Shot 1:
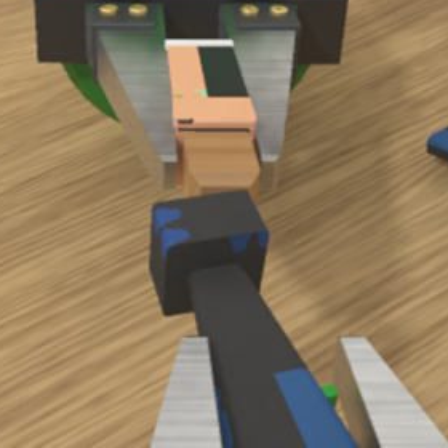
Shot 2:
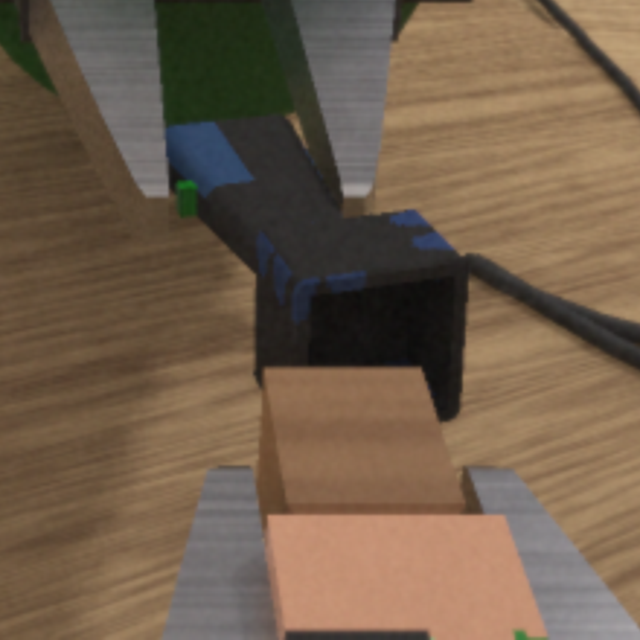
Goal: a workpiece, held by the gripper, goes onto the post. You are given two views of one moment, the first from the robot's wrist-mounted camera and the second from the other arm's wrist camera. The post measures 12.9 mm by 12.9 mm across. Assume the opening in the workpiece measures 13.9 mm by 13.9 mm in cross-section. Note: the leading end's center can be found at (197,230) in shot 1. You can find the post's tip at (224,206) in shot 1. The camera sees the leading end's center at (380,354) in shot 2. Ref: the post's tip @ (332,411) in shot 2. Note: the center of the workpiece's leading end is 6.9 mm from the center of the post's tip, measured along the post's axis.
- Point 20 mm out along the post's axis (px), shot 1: (239,284)
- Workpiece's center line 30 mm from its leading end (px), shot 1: (261,388)
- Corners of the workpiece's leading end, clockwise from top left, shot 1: (151,201), (248,187), (238,256), (148,272)
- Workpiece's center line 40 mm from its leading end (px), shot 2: (237,165)
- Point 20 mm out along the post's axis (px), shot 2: (298,263)
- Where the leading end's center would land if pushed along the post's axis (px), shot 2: (397,410)
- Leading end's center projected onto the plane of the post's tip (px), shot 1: (194,206)
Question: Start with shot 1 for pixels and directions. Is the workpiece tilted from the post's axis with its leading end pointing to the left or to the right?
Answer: Left
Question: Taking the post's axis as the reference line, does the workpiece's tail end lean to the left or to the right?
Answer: Right
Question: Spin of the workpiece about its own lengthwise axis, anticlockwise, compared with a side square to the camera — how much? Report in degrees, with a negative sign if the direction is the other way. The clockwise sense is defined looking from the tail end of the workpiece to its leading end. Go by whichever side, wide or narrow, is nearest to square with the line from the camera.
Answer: -19
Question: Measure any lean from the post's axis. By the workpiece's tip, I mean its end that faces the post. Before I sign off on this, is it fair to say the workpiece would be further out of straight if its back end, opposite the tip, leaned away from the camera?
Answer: Yes
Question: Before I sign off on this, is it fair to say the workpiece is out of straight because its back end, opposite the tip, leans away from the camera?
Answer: Yes
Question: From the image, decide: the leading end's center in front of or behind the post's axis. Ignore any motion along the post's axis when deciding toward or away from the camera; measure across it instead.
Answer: In front
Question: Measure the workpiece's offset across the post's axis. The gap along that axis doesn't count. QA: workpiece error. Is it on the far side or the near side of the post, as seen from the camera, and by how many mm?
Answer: Near side, 1 mm
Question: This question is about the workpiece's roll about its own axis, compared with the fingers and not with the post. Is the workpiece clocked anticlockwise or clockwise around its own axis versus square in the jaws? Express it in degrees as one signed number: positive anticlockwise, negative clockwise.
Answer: -1
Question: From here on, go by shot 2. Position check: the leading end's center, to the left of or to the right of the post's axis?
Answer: Right
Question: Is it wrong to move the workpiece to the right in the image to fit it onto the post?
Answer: Yes
